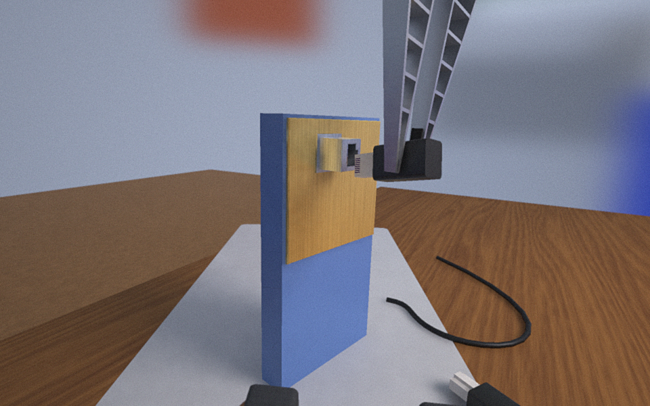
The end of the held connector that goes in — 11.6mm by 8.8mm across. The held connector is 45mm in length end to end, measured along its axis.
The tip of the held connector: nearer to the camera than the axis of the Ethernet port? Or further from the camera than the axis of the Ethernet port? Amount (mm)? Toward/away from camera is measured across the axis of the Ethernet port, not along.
nearer, 4.4 mm

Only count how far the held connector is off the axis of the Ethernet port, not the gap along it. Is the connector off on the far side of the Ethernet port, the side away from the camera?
No

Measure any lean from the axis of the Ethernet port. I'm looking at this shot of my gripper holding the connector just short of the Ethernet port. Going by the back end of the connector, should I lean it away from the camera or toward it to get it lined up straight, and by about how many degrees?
Away from the camera, 7°

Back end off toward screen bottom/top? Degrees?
Toward screen top, 10°

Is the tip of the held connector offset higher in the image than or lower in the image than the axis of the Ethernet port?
lower

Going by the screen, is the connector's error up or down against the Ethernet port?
The error is down on the screen.

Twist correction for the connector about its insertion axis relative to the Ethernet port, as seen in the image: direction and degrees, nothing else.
counterclockwise 10°

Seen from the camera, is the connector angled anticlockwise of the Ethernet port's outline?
No
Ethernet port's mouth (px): [351, 155]
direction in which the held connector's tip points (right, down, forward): [-0.68, 0.00, 0.74]
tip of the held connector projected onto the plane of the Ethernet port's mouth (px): [345, 164]
